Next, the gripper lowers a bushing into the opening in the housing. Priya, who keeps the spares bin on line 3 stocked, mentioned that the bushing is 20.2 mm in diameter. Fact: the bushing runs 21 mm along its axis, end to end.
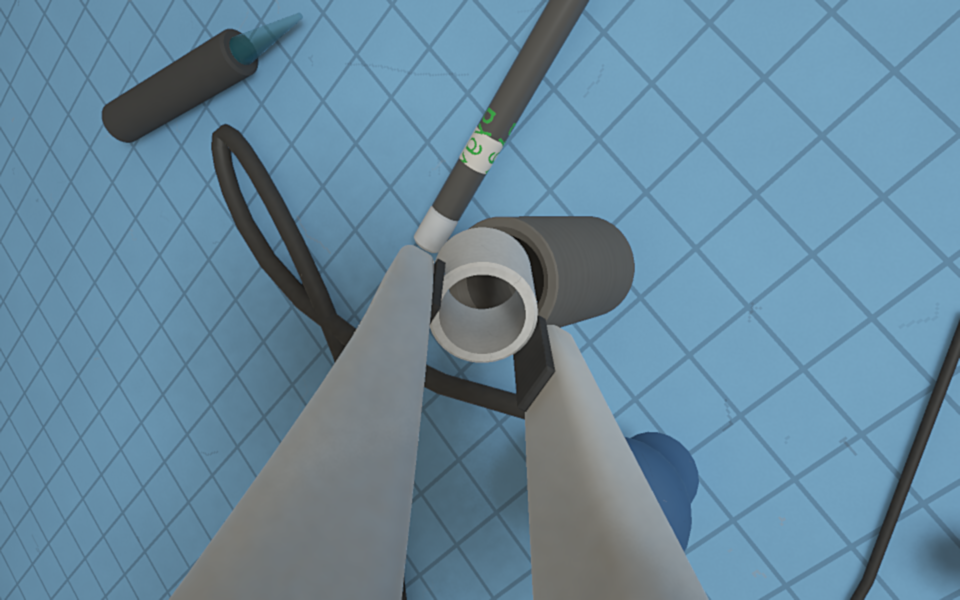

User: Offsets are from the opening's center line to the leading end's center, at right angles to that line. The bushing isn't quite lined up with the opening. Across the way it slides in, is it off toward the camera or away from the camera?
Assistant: toward
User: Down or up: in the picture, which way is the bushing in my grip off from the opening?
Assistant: up
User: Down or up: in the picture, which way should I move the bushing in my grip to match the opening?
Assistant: down
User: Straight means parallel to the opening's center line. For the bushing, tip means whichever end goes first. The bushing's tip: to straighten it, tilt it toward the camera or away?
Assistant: Toward, by 28°.
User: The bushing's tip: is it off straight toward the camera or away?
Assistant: Away, by 28°.
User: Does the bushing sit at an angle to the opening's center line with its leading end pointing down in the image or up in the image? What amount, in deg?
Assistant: 21 degrees up
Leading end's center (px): x=482, y=274
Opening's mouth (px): x=500, y=279
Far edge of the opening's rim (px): x=462, y=285
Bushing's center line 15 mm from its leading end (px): x=482, y=302
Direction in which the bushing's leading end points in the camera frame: [0.00, -0.39, 0.92]
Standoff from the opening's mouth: 17 mm
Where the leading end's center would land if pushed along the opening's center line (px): x=520, y=269
